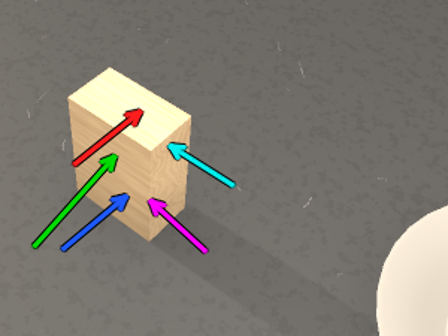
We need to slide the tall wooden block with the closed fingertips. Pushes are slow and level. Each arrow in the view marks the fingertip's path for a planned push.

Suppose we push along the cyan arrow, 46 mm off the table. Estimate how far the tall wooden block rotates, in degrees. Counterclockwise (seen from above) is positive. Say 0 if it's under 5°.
12

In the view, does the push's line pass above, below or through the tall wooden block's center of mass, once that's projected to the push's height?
Above it

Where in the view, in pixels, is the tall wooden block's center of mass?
(129, 155)

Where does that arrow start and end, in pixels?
From (232, 185) to (171, 146)
